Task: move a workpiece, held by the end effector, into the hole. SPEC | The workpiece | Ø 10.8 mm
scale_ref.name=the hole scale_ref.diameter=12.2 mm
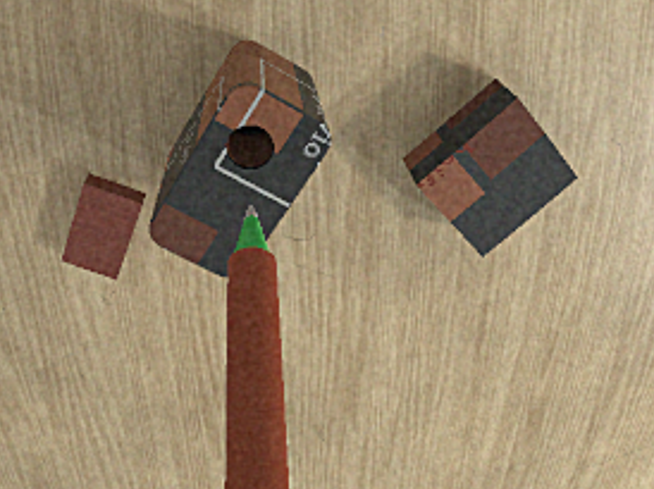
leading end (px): (251, 206)
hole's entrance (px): (250, 147)
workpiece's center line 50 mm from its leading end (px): (254, 377)
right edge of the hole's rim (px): (274, 147)
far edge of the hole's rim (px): (250, 169)
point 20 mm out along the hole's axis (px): (250, 181)
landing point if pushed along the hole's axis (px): (250, 185)
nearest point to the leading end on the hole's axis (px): (250, 166)
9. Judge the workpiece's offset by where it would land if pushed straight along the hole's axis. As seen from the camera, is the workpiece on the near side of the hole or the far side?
far
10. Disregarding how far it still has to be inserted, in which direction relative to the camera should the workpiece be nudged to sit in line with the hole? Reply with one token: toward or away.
toward
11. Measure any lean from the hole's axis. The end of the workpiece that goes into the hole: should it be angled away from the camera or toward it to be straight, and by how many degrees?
Away from the camera, 13°
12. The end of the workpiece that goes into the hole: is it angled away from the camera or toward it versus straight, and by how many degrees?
Toward the camera, 13°
